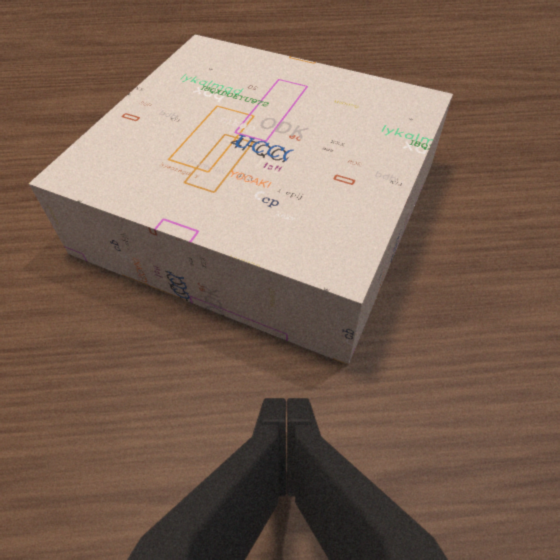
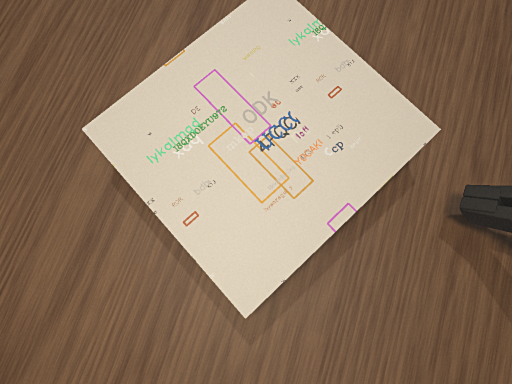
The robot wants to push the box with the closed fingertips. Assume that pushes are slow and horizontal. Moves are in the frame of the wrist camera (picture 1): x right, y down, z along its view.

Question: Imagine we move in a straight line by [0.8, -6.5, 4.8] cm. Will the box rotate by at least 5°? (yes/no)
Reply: yes
